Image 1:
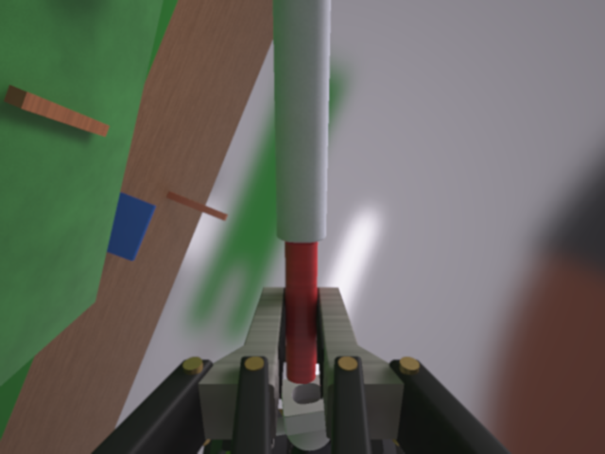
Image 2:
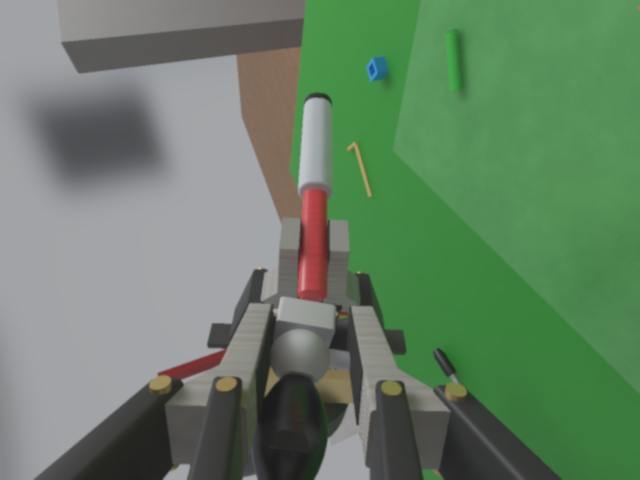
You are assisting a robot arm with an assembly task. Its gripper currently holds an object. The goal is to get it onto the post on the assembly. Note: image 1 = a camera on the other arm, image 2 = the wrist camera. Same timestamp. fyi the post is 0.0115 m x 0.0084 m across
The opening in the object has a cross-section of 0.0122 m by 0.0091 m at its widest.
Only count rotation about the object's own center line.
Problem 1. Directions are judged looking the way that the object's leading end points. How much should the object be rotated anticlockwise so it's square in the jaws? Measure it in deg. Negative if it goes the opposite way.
+8

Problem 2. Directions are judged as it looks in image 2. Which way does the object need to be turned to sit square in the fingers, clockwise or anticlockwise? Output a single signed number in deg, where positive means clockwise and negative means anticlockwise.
-8

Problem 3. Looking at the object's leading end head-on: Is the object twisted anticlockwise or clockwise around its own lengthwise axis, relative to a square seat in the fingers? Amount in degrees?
8 degrees anticlockwise

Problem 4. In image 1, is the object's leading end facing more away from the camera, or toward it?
toward
